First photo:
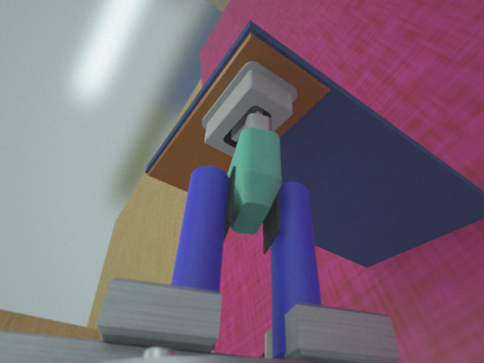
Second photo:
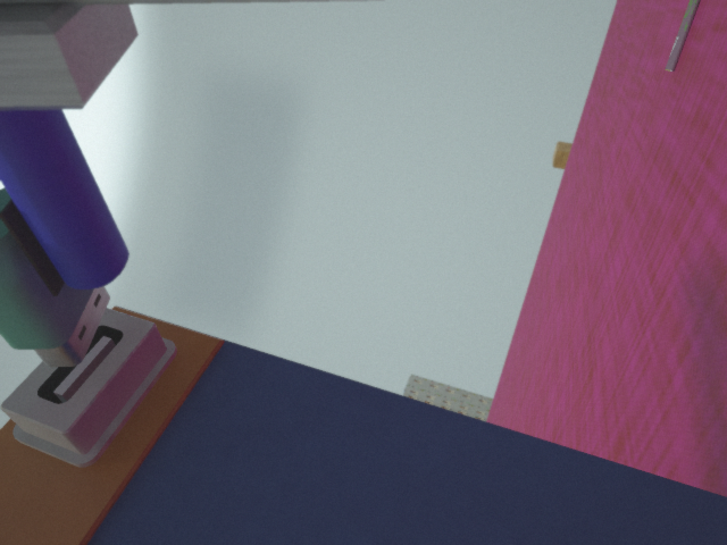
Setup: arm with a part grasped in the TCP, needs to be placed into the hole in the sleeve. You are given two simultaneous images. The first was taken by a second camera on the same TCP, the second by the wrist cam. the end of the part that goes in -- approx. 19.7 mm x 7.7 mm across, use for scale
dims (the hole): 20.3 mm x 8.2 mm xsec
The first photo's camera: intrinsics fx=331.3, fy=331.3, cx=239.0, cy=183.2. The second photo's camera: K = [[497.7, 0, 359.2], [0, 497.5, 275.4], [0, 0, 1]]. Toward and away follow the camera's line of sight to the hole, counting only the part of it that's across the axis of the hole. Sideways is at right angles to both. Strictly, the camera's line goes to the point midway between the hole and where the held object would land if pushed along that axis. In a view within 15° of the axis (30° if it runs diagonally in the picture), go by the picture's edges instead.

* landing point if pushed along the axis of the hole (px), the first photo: (252, 122)
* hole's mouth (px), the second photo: (82, 362)
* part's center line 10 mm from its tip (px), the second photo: (59, 298)
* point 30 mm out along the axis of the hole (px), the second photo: (13, 266)
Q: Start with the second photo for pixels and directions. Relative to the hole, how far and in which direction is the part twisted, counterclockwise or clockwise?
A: It's twisted 21° counterclockwise.
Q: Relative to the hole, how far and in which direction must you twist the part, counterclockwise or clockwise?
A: Twist it 21° clockwise.
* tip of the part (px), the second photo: (80, 328)
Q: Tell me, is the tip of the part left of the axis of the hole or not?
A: no
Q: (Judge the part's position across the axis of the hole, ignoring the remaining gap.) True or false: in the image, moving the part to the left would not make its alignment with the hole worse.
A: True
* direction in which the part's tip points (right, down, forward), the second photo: [0.01, 0.69, 0.72]
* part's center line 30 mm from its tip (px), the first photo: (250, 213)
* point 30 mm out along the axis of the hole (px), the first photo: (243, 197)
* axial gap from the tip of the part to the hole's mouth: 8 mm
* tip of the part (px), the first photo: (252, 137)
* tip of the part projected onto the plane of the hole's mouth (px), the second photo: (94, 349)
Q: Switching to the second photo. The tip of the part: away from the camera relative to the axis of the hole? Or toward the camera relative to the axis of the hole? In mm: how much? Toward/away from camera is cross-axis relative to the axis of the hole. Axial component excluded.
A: away, 1 mm
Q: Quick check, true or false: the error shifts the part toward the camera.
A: False
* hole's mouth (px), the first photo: (246, 128)
